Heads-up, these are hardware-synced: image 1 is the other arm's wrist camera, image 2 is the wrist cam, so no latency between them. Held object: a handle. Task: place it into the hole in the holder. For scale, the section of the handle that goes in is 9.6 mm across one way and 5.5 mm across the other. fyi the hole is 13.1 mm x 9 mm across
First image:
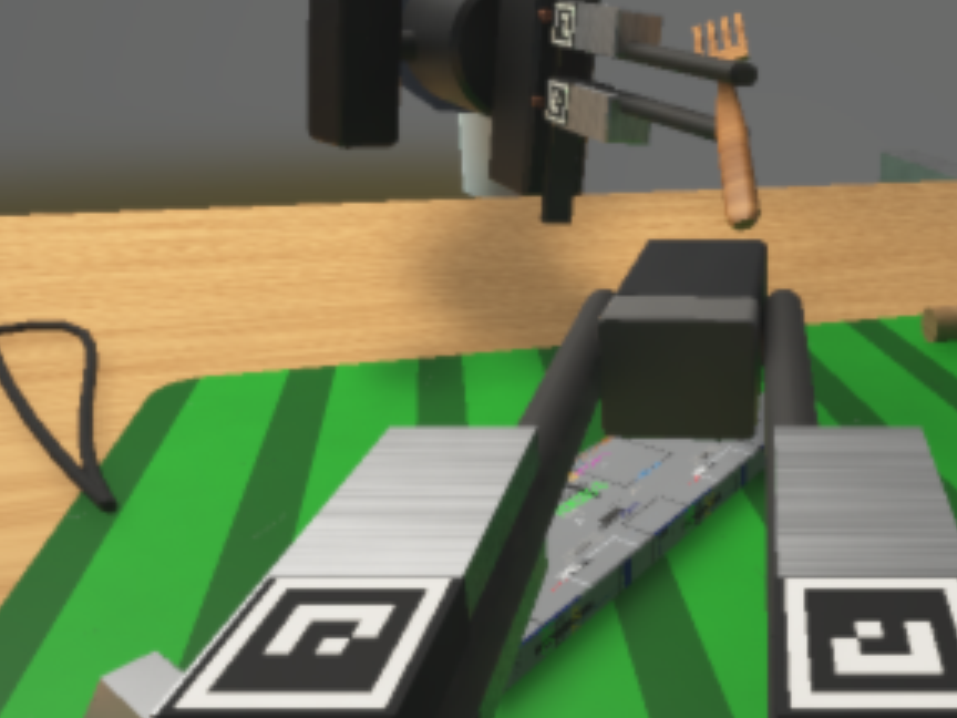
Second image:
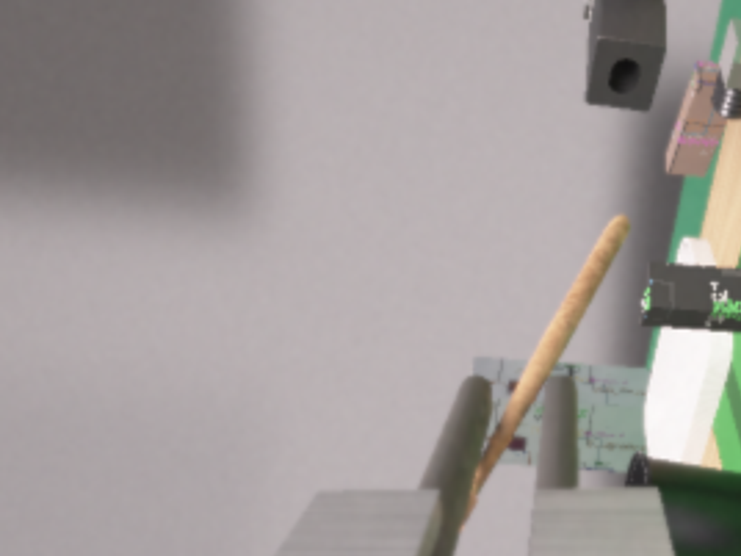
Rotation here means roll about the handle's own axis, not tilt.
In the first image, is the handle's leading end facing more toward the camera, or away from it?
toward
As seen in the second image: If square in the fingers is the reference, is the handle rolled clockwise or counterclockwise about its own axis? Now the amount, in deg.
clockwise, 27°
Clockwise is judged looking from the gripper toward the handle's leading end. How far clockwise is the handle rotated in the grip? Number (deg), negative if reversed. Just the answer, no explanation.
27
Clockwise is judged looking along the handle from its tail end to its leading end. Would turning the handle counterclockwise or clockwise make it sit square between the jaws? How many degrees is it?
counterclockwise, 27°
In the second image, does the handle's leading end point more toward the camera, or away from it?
away
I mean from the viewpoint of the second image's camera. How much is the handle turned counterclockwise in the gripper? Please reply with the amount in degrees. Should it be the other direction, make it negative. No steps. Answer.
-27
